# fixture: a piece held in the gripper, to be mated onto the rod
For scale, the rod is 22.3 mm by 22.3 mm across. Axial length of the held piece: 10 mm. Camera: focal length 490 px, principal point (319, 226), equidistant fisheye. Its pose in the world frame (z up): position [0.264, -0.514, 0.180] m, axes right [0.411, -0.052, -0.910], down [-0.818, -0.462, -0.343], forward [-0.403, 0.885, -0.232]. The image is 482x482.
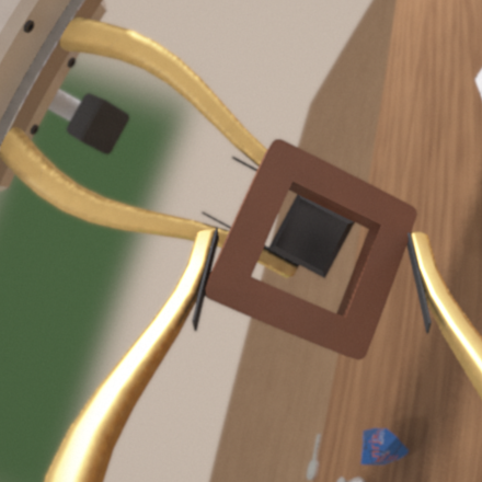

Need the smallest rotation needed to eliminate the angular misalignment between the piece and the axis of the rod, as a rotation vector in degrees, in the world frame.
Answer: [-12, -9, -11]
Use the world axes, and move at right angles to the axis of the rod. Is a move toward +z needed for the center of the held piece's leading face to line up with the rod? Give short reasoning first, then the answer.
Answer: Move to the right ≈ 0.3 mm, along [0.41, -0.05, -0.91]
Move toward the bottom of the picture ≈ -6.1 mm, along [-0.80, -0.51, -0.33]
z: 0.3 × -0.91 + -6.1 × -0.33 = 1.7 mm
Final answer: Yes
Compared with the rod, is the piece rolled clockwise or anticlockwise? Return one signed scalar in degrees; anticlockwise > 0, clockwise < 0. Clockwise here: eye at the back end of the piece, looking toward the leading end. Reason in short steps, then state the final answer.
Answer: Across its leading end, its midline runs from (278, 329) to (339, 180)
Matched to the rod, that would run from (272, 326) to (344, 183)
So it's rolled about 5° anticlockwise
Final answer: 5
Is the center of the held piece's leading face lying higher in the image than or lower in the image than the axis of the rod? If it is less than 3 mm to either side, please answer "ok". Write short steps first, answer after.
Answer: Leading end at (310, 252), rod at (311, 234)
Gap along the axis ≈ 11.2 mm
Pushed straight on, it lands at (310, 252)
Its miss has a component of 17.9 px toward the bottom of the picture
Scale that way ≈ 2.95 px/mm
Offset = 17.9 / 2.95 = 6.1 mm
Final answer: Lower
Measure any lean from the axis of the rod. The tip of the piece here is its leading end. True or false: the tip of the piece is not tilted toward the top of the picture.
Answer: True
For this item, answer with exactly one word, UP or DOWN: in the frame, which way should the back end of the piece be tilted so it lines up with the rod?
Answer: DOWN
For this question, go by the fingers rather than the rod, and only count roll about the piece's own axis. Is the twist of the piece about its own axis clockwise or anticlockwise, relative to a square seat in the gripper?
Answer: Clockwise
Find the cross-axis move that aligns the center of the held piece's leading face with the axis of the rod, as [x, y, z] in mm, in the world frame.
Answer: [5.0, 3.1, 1.7]
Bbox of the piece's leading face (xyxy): [200, 145, 405, 358]
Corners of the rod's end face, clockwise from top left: (300, 198), (348, 223), (322, 271), (275, 245)
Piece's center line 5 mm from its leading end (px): (314, 251)
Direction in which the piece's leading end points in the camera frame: [-0.30, 0.14, 0.94]
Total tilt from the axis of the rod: 18°
